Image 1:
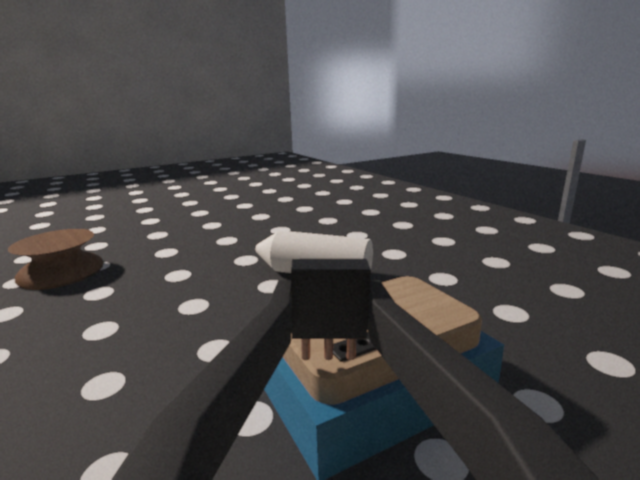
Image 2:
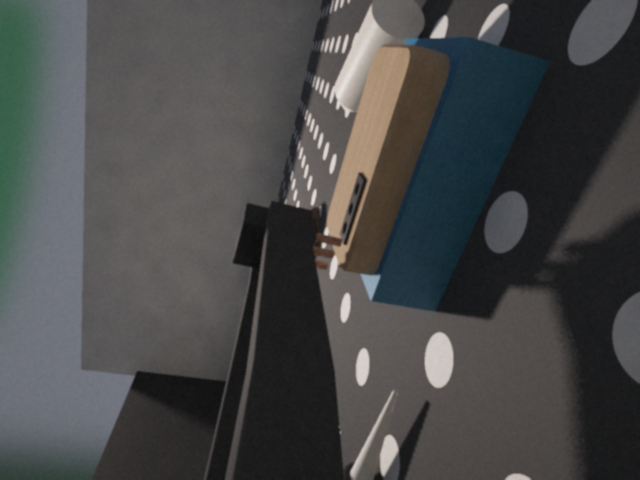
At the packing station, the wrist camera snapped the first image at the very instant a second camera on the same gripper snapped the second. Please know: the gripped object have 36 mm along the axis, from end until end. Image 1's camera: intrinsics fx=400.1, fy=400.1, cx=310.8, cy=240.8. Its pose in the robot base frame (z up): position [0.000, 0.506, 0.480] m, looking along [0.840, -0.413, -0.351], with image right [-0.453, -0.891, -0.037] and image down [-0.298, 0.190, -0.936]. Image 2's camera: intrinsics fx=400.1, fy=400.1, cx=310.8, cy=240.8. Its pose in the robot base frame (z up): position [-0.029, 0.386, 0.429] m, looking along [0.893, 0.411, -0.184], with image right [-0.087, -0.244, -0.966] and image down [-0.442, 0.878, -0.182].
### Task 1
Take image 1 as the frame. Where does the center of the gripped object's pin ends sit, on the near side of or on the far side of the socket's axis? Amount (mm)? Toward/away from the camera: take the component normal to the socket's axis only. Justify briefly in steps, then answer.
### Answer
Image 1: leading end at (328, 357), socket at (363, 341)
Image 2: leading end at (333, 254), socket at (350, 208)
Let g be the gap along the axis, d the offset away from image 1's camera, and s the offset to the right in image 1
s ≈ -12.7 mm
In image 1 it looks -5.9 mm out along the axis: 0.82 g + 0.57 d + 0.03 s = -5.9
In image 2 it looks 18.4 mm across the axis (down is positive): -0.77 d - 0.64 s = 18.4
Solving: g = 2.5 mm, d = -13.3 mm
Answer: Near side, 13.3 mm

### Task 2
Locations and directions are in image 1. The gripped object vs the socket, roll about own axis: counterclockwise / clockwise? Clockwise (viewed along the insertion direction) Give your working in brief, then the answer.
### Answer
Across its leading end, its midline runs from (301, 357) to (355, 357)
Matched to the socket, that would run from (304, 365) to (351, 350)
So it's rolled about 26° clockwise
Answer: Clockwise

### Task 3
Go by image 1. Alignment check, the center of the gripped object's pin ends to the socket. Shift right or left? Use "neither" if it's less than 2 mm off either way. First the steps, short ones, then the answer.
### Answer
Leading end at (328, 357), socket at (363, 341)
Gap along the axis ≈ 2.4 mm
Pushed straight in, it lands at (328, 363)
Its miss has a component of 34.6 px left
Scale that way ≈ 2.72 px/mm
Offset = 34.6 / 2.72 = 12.7 mm
Answer: Right

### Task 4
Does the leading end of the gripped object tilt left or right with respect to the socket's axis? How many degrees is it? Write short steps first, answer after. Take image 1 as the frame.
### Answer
Leading end at (328, 357)
30 mm back along its center line: (329, 280)
If it were straight, that would be at (326, 281)
The difference has a component of 3.3 px right
At about 3.06 px/mm, that's 3.3 / 3.06 = 1.1 mm
Its back end leans asin(1.1 / 30) = 2° that way, so its leading end points left
Answer: Left, 2 degrees

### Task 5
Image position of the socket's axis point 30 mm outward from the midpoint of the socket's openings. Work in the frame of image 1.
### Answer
(363, 270)

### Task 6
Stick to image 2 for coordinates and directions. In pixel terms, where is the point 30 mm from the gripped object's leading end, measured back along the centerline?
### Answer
(255, 238)

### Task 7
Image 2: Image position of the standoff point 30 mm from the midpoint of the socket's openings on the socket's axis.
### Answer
(271, 192)

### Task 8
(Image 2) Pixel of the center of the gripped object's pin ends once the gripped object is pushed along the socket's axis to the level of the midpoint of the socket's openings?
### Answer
(339, 256)
